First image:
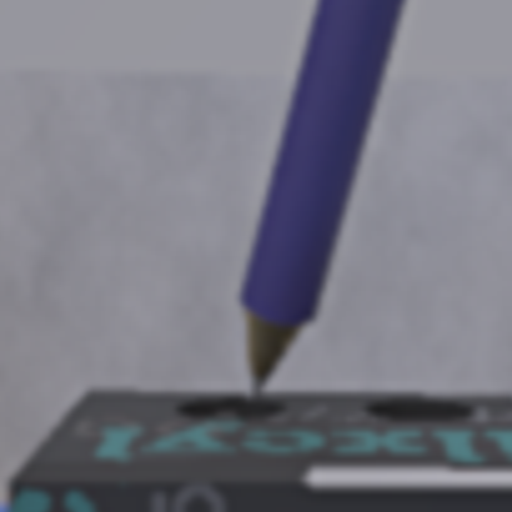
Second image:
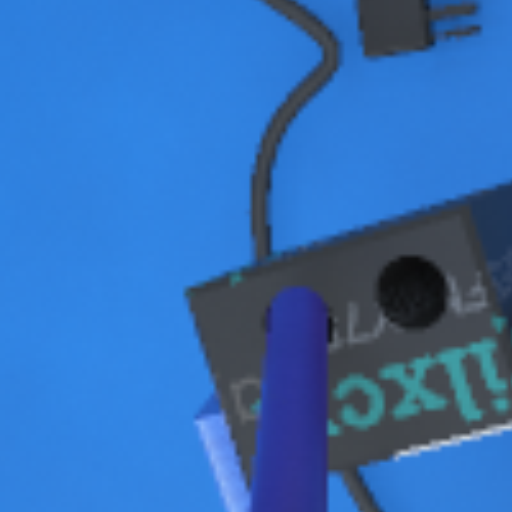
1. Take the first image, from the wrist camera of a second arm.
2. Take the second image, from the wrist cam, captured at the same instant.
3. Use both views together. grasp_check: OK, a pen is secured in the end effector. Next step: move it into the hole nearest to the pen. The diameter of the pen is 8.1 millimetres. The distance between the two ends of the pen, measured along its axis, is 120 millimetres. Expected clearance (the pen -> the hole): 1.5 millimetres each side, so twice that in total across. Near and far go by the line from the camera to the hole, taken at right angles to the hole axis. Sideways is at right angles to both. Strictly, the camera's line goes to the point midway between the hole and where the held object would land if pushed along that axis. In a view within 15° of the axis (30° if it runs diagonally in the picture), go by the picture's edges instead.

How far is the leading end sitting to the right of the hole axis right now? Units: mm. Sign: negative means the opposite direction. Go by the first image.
2
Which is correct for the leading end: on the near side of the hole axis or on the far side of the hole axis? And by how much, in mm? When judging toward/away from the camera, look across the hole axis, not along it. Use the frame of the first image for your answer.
far side, 5 mm
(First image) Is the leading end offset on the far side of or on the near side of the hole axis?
far side
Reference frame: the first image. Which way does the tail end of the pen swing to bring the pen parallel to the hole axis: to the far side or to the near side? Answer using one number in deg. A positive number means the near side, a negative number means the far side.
-15
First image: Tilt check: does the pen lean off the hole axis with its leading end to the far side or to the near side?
far side
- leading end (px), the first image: (253, 396)
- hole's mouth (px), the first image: (232, 408)
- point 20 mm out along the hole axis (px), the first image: (233, 204)
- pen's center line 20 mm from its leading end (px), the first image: (302, 215)
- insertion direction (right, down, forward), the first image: [-0.02, 1.00, 0.09]
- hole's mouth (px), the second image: (299, 325)
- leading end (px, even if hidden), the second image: (299, 291)
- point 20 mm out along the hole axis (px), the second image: (250, 351)
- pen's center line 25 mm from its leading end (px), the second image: (296, 349)
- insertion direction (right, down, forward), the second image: [0.29, -0.13, 0.95]
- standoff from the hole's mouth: 0 mm
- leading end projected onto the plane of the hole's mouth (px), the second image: (299, 291)
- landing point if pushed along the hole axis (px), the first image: (253, 398)
